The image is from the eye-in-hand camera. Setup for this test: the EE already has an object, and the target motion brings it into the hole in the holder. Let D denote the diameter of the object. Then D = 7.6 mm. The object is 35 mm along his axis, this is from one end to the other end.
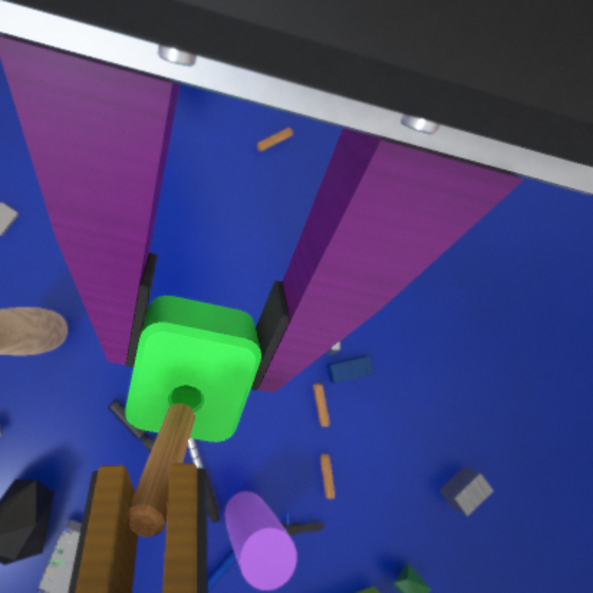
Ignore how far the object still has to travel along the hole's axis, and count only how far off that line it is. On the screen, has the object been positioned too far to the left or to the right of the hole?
It has been positioned too far to the left.
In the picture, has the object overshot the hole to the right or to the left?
It has overshot to the left.
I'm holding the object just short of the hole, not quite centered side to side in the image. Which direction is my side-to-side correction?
Rightward.
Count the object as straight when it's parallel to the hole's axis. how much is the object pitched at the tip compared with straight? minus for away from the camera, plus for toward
-6.9°
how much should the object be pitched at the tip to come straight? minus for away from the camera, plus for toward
+6.9°
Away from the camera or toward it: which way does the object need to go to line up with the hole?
toward
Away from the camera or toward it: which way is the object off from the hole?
away
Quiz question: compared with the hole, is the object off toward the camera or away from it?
Away from it
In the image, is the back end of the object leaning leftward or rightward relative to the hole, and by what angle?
Leftward, 9.3°
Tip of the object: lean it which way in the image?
Left
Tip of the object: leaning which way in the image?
Right
